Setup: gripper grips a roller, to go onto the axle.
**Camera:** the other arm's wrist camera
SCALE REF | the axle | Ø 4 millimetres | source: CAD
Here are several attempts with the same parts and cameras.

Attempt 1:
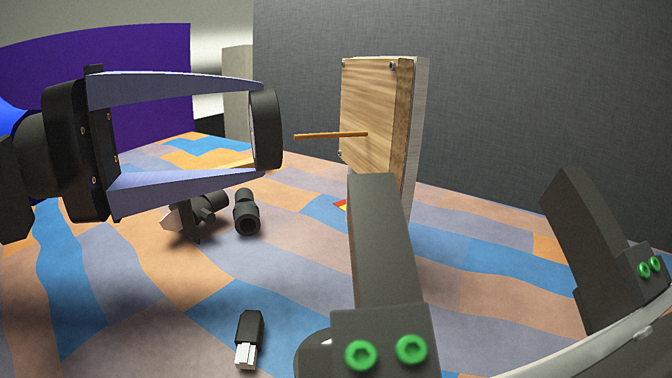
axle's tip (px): (294, 137)
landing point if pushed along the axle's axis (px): (292, 127)
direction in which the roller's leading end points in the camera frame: [0.93, -0.14, 0.34]

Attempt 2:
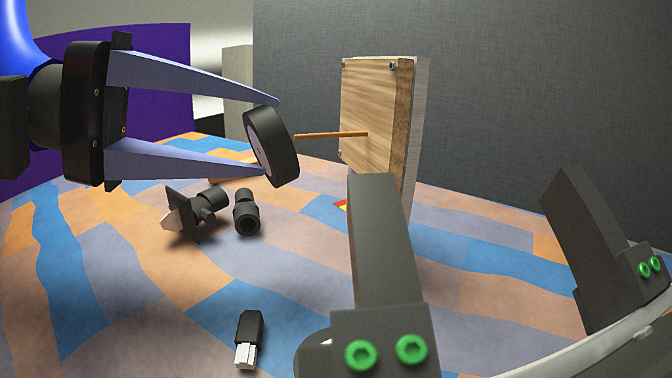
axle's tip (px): (294, 137)
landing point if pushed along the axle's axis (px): (294, 140)
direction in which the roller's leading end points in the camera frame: [0.83, -0.44, 0.34]

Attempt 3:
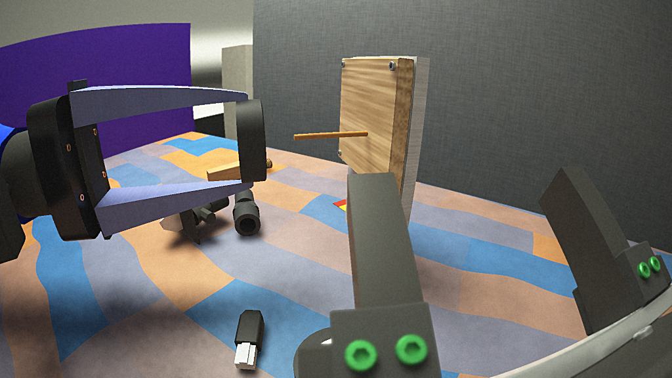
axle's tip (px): (294, 137)
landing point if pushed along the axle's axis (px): (294, 137)
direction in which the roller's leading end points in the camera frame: [0.94, -0.11, 0.32]

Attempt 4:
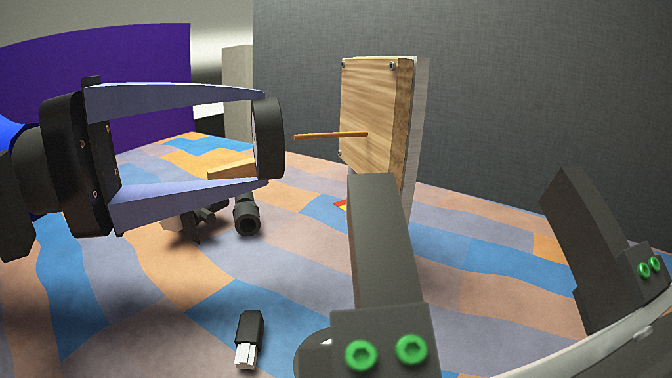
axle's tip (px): (294, 137)
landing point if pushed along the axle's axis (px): (293, 136)
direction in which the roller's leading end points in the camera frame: [0.93, -0.12, 0.33]

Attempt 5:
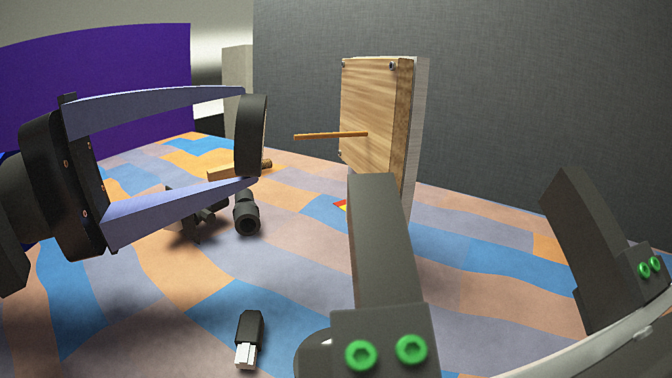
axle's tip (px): (294, 137)
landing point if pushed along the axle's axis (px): (294, 133)
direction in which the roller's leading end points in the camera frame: [0.97, 0.05, 0.26]

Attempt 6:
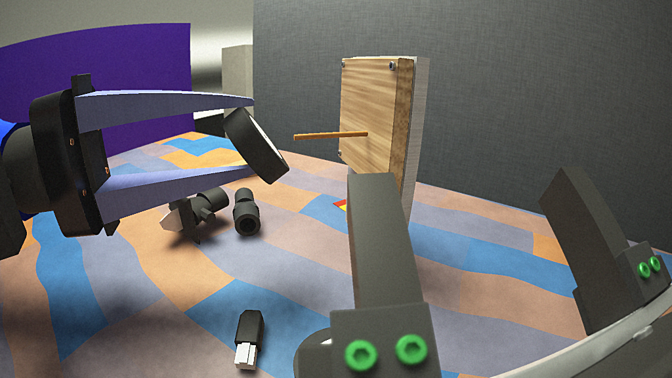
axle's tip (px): (294, 137)
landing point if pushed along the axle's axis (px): (294, 135)
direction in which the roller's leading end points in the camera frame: [0.80, -0.60, 0.04]

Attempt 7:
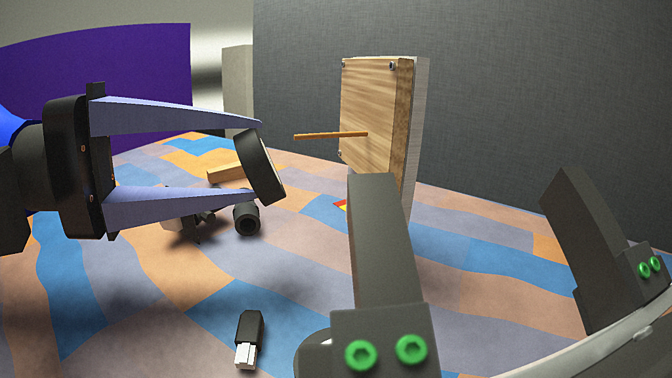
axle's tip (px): (294, 137)
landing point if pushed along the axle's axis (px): (293, 159)
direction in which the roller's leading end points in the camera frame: [0.90, -0.42, 0.14]

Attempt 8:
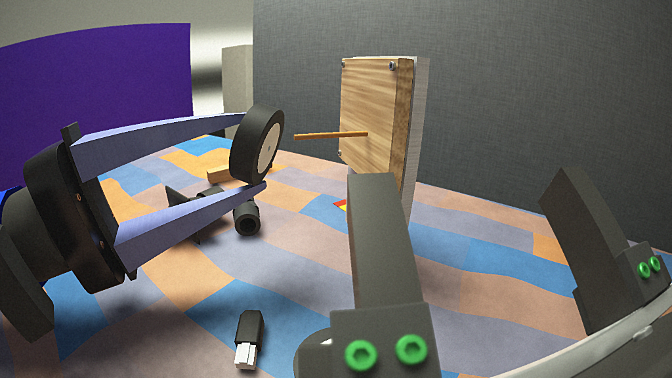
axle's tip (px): (294, 137)
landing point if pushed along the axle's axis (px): (293, 146)
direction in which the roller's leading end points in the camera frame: [0.94, 0.35, 0.04]
